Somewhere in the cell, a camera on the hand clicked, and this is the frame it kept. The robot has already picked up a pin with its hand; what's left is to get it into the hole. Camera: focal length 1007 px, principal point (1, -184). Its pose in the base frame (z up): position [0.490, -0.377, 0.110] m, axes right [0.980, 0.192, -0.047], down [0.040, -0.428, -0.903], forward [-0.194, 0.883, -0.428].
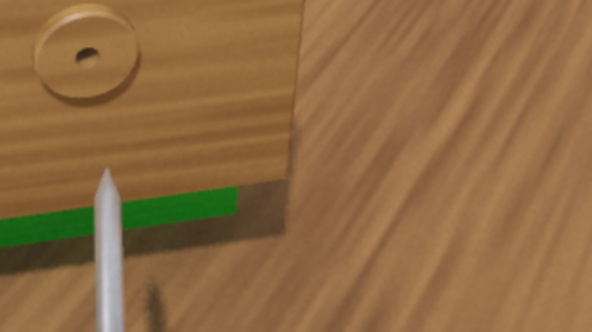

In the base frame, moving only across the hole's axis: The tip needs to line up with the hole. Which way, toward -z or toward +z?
+z
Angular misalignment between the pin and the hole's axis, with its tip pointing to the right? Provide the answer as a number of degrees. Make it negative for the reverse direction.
12
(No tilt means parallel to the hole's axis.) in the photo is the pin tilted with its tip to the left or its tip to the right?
right
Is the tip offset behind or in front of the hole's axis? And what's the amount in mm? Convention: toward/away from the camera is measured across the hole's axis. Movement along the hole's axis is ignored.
2 mm behind
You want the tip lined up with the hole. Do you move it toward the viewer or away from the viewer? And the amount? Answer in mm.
2 mm toward
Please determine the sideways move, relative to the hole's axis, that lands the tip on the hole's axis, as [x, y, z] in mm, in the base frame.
[1.3, 0.4, 1.9]
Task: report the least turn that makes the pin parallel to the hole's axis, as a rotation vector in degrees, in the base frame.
[-1, 0, 12]
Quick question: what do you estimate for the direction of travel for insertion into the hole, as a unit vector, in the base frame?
[-0.32, 0.95, 0.00]
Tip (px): (106, 170)
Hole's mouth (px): (87, 57)
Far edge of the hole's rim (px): (90, 67)
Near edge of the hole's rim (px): (84, 48)
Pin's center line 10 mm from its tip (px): (108, 249)
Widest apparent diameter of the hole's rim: 25 px
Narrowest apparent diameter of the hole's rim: 20 px
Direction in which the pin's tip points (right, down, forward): [0.07, -0.44, 0.89]
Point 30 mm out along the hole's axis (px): (157, 269)
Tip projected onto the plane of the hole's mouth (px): (76, 72)
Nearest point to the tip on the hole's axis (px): (119, 154)
